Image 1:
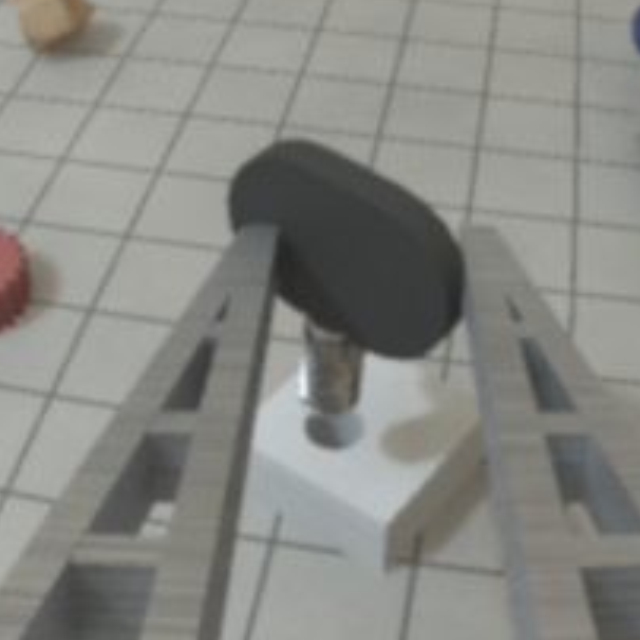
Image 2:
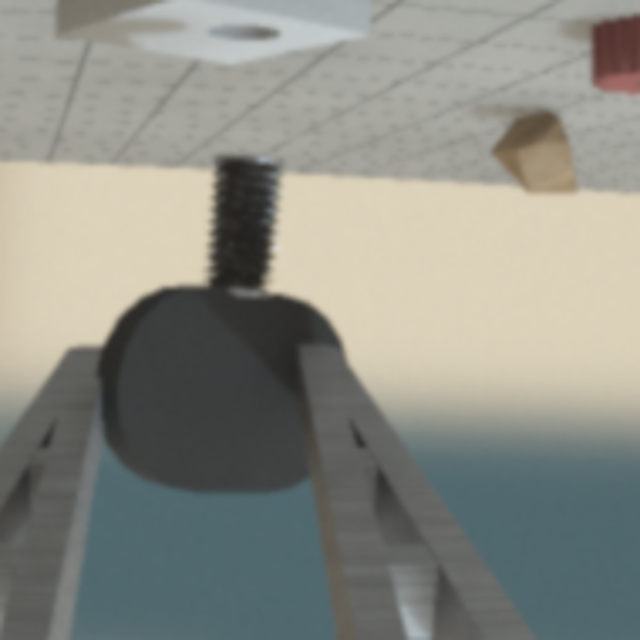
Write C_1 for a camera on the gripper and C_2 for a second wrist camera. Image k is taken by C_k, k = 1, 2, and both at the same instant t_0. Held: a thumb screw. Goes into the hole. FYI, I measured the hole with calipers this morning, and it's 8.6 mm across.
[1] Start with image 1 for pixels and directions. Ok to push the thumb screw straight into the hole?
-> No. Swing the thumb screw's tail end 4° left, pivoting on its leading end. Shift the thumb screw 1 mm right and 8 mm away from the camera. Then slide it straight in.
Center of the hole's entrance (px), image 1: x=334, y=427
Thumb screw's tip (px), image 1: x=328, y=395
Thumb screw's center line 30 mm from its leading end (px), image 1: x=348, y=214
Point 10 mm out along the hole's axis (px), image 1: x=335, y=377
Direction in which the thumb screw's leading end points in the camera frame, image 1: [-0.09, 0.79, 0.61]
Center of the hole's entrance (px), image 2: x=244, y=33
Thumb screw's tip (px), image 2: x=249, y=158
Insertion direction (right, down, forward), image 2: [0.03, -1.00, 0.02]
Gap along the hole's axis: 15 mm
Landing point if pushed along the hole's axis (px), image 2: x=253, y=17
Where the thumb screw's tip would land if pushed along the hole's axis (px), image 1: x=327, y=473
